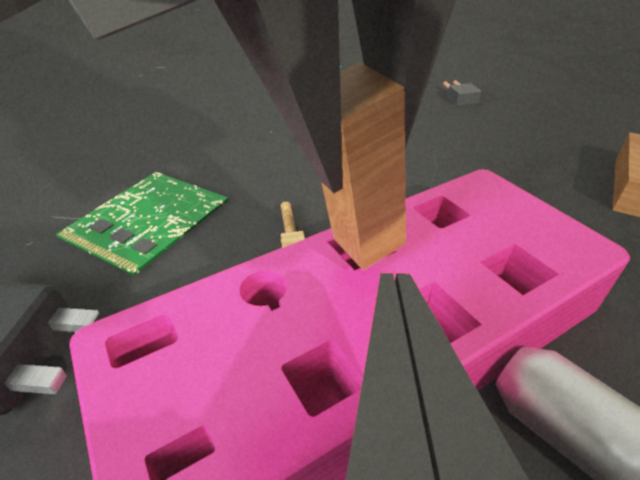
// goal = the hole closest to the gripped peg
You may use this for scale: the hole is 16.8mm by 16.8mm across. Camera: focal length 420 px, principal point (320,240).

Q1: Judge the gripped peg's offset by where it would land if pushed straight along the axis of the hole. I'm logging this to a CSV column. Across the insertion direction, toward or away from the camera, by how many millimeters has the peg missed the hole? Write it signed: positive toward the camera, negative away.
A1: 6.8
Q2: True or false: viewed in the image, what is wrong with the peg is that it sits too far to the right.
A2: True
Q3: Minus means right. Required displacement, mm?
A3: 2.6 mm
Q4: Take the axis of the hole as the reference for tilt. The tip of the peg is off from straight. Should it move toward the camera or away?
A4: toward
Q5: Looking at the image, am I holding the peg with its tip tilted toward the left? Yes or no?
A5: No
